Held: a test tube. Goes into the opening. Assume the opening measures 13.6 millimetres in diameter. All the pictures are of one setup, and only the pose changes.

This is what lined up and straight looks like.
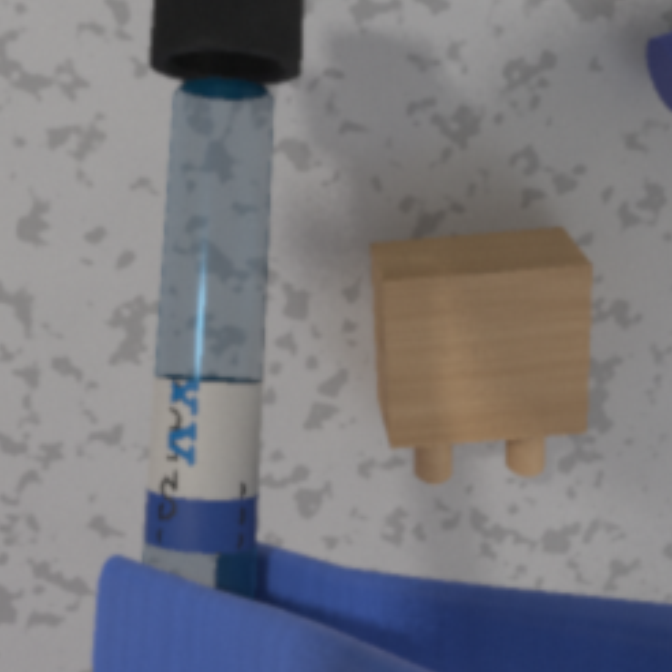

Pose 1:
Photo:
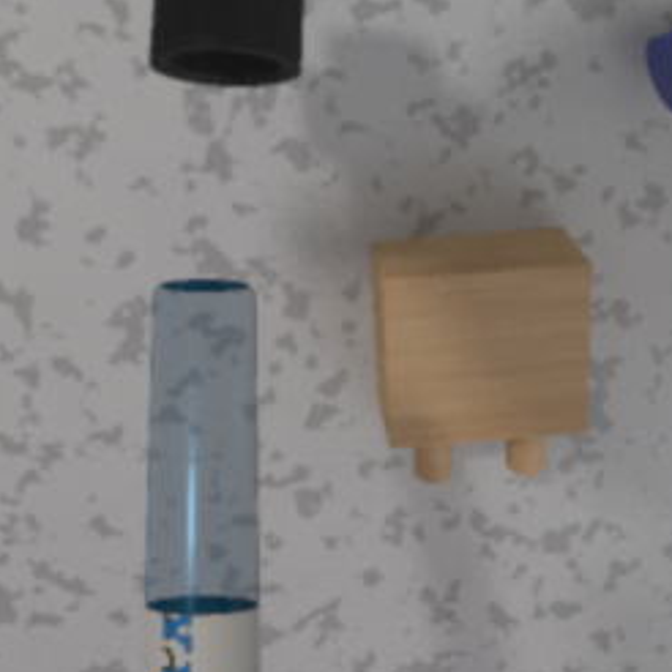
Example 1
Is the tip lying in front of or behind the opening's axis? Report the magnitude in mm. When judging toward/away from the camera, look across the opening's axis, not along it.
Behind, 3 mm
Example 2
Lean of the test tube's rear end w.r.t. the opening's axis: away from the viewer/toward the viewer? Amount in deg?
Toward, 6.2 deg

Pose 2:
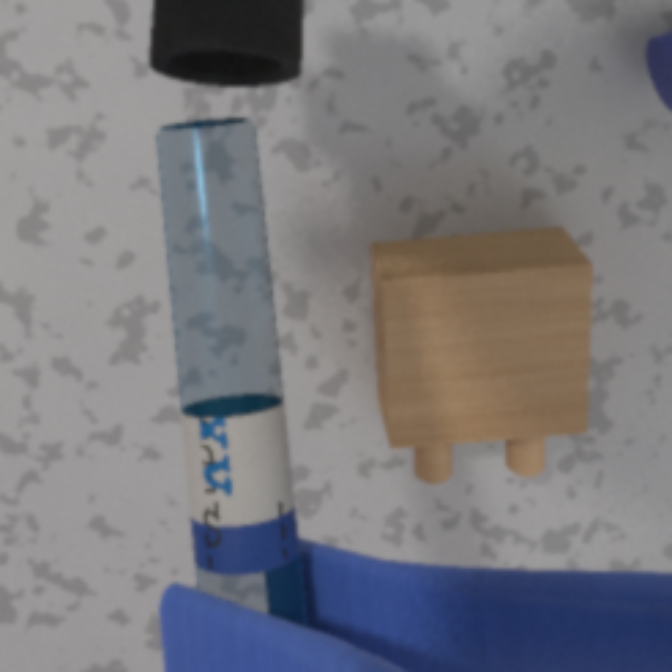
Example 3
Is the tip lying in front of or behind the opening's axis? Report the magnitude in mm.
Behind, 2 mm
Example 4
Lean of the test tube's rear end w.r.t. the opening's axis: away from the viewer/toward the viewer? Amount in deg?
Away, 6.8 deg

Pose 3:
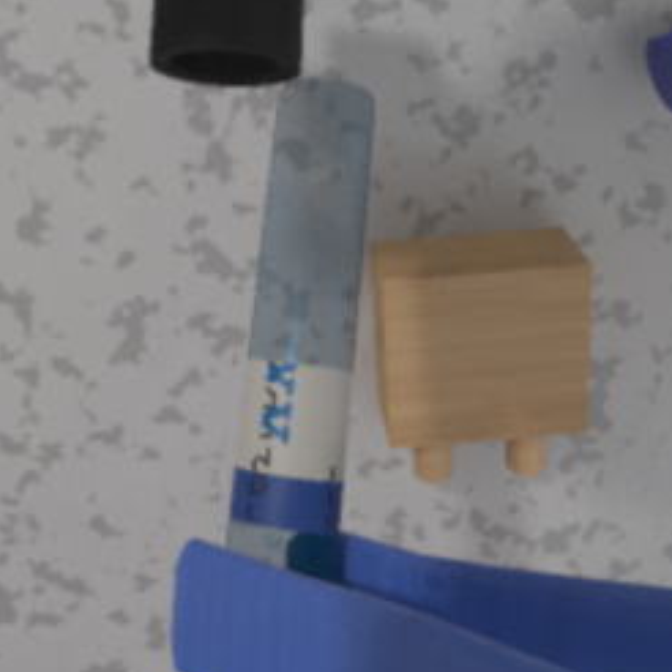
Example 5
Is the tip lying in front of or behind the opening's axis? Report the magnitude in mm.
Behind, 6 mm
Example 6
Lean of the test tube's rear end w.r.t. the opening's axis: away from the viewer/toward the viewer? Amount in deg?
Toward, 4.0 deg

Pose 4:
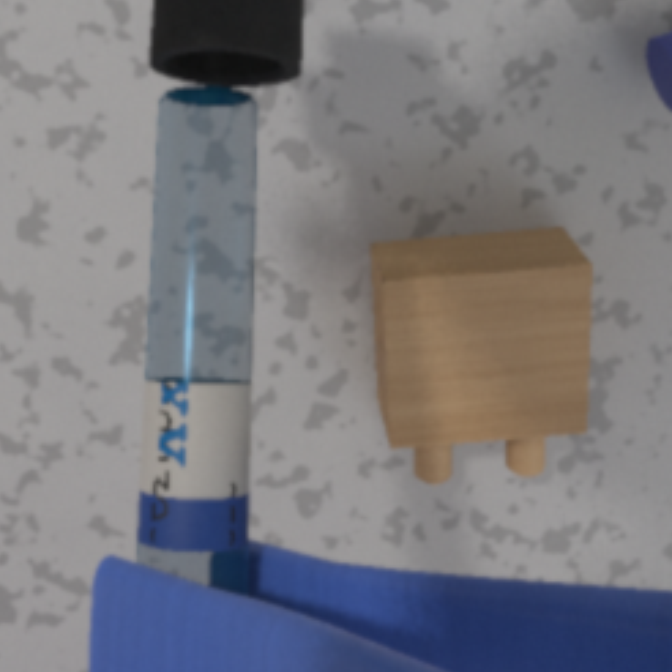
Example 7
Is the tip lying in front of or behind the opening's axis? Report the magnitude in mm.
Behind, 2 mm
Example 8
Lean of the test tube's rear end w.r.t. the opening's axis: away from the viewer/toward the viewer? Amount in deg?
Toward, 0.3 deg

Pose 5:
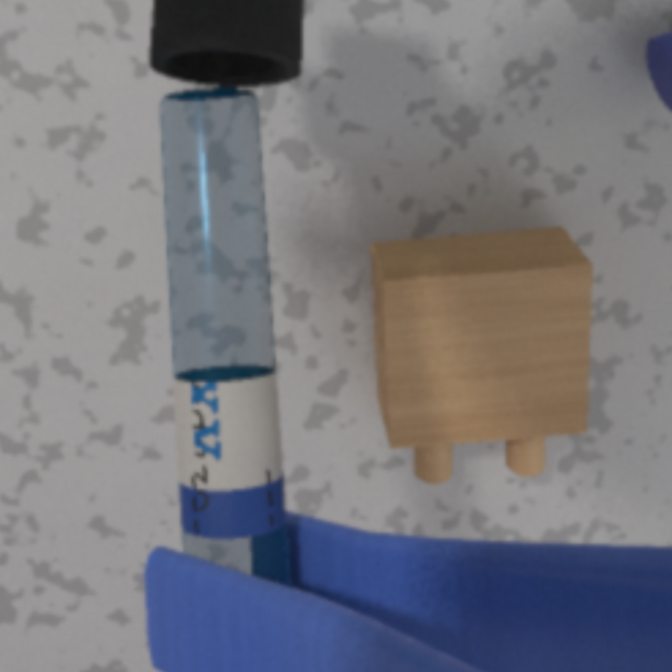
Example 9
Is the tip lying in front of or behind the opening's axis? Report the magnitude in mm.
Behind, 3 mm
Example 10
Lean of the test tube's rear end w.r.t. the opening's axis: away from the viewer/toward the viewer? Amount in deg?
Away, 5.8 deg

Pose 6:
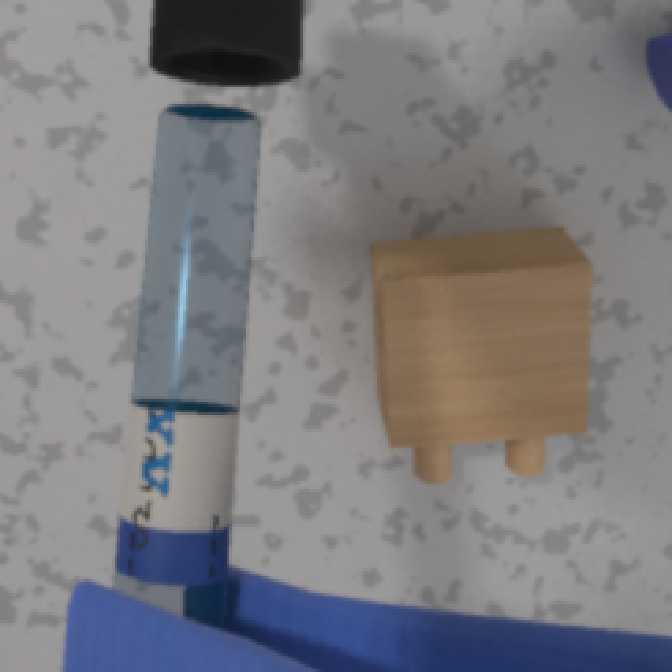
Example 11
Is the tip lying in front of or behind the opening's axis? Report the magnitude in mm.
In front, 1 mm
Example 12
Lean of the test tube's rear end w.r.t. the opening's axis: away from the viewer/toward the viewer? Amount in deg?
Away, 2.0 deg

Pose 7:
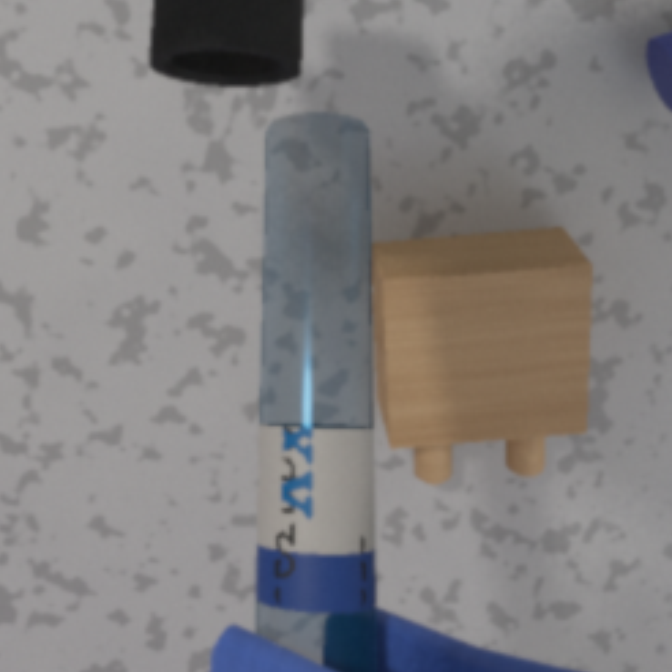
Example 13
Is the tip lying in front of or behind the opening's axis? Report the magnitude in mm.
In front, 1 mm
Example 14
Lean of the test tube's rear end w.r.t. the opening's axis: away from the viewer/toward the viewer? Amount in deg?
Toward, 3.6 deg
